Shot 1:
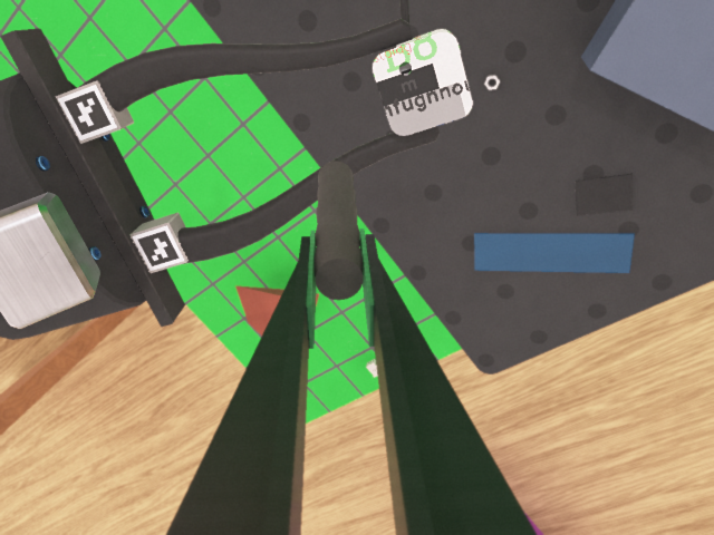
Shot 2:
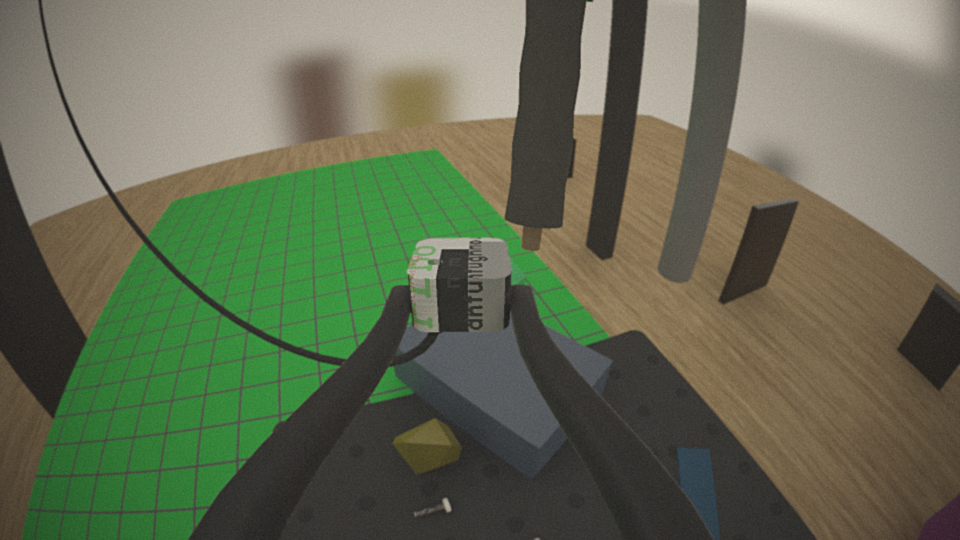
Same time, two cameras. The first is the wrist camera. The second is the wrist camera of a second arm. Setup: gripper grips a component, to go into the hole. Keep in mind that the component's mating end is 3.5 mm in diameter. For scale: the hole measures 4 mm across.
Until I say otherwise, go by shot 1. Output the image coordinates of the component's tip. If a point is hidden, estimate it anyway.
(335, 172)
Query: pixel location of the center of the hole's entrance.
(405, 68)
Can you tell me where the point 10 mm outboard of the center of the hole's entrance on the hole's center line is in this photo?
(404, 72)
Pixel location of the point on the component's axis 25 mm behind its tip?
(336, 203)
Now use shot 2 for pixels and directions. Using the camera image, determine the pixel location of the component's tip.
(530, 248)
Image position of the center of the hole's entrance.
(435, 261)
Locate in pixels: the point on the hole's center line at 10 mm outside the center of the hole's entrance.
(433, 226)
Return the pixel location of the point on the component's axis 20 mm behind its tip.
(542, 140)
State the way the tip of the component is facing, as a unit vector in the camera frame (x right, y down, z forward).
[-0.09, 0.94, 0.32]
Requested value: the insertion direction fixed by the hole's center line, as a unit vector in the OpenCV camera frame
[0.00, 0.90, 0.44]
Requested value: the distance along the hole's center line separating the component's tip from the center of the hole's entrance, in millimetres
15.8
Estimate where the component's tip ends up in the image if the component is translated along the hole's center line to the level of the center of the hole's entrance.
(525, 319)
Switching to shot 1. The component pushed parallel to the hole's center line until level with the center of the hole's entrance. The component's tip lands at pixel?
(341, 159)
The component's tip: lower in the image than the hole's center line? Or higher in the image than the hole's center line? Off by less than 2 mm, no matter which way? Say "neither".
Lower
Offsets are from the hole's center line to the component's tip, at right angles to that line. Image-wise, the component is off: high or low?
Low
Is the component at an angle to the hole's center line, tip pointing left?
Yes
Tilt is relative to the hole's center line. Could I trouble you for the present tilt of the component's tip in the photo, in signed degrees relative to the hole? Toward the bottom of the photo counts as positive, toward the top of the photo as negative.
-3°
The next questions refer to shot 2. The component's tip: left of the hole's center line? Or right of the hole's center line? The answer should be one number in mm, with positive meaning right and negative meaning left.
+20.9
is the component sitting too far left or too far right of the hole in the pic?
too far right
